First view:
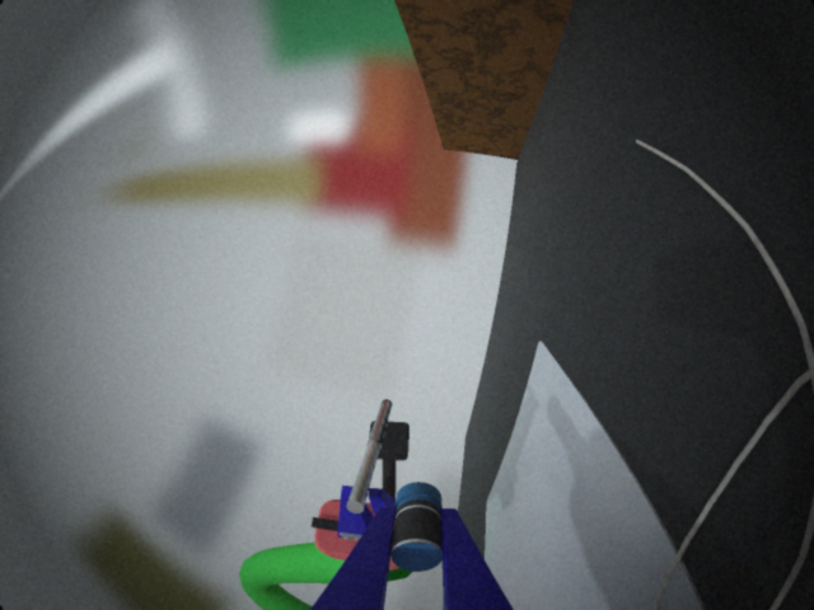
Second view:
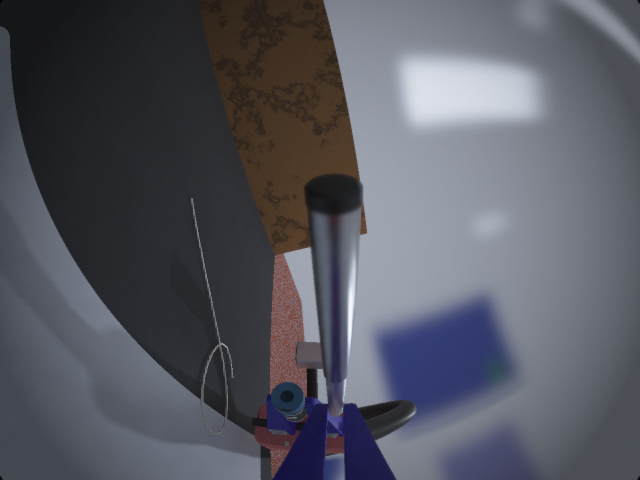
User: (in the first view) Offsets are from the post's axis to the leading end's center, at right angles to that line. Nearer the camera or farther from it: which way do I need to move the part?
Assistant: Farther from it.

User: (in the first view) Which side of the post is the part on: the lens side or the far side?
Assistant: the lens side

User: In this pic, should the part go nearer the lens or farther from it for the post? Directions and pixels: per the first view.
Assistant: Farther

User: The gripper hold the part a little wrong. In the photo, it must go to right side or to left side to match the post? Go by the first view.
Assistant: Left side

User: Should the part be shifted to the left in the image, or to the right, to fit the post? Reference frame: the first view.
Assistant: It should be shifted to the left.
